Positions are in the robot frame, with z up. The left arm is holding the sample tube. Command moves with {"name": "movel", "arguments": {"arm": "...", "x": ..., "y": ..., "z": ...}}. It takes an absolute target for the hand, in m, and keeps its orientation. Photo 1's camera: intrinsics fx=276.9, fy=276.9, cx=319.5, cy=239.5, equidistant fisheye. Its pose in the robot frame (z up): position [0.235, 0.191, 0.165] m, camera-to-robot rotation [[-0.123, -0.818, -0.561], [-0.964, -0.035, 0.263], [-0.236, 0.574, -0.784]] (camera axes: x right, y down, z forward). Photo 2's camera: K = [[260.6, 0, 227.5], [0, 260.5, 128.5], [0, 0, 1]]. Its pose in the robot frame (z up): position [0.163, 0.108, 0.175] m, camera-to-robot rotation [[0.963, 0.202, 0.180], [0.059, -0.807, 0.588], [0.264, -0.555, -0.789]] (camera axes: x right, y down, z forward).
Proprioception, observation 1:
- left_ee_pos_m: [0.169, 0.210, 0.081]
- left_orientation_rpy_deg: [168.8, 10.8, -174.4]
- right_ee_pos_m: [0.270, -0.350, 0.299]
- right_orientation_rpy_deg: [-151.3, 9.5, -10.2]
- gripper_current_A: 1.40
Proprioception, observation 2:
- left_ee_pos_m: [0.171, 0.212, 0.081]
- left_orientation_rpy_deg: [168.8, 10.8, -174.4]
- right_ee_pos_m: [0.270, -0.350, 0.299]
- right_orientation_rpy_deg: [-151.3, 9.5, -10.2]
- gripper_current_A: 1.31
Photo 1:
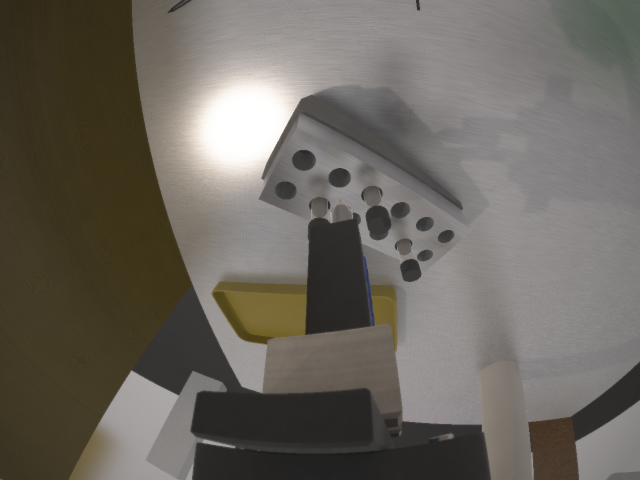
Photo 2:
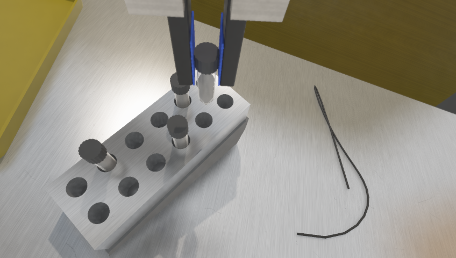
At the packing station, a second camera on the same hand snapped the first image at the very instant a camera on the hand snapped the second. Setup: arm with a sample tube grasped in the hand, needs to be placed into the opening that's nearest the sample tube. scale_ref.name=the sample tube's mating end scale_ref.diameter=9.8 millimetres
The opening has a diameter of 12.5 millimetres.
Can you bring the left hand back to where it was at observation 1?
{"name": "movel", "arguments": {"arm": "left", "x": 0.169, "y": 0.210, "z": 0.081}}

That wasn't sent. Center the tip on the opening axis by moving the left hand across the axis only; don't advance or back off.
{"name": "movel", "arguments": {"arm": "left", "x": 0.170, "y": 0.211, "z": 0.081}}

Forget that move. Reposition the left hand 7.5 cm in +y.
{"name": "movel", "arguments": {"arm": "left", "x": 0.171, "y": 0.287, "z": 0.081}}
